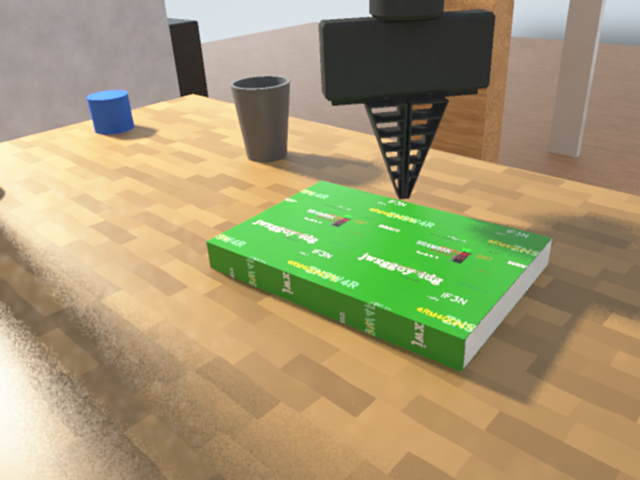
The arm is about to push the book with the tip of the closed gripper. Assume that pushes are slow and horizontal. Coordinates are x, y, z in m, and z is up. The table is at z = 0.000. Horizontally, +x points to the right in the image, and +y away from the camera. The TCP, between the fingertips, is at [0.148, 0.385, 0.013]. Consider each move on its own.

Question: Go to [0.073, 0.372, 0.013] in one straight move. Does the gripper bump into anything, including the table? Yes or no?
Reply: Yes

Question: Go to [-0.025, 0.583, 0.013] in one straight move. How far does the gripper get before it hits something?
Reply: About 0.157 m

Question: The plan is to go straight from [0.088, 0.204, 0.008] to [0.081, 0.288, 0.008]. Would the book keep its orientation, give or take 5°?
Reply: No
